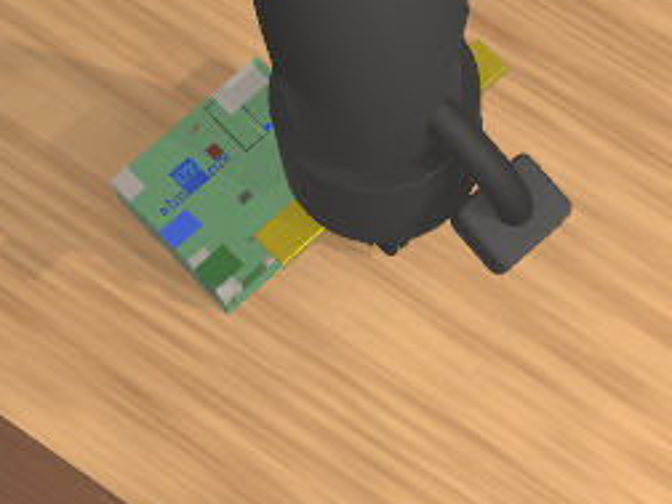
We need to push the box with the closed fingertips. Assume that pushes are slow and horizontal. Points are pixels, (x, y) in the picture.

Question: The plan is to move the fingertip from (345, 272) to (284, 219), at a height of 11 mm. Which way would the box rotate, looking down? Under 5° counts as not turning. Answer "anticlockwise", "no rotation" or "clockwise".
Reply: no rotation
